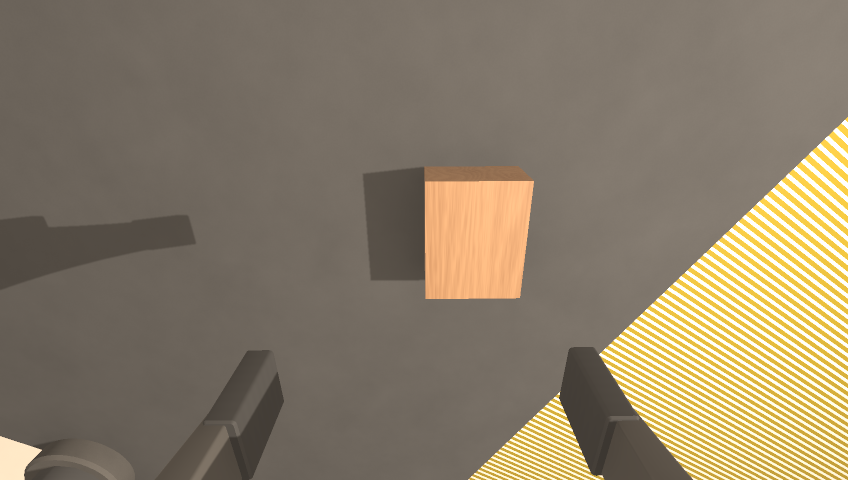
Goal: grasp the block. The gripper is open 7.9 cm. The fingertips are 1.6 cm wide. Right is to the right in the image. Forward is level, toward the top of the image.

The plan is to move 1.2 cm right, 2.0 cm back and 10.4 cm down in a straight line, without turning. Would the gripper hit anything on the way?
No.
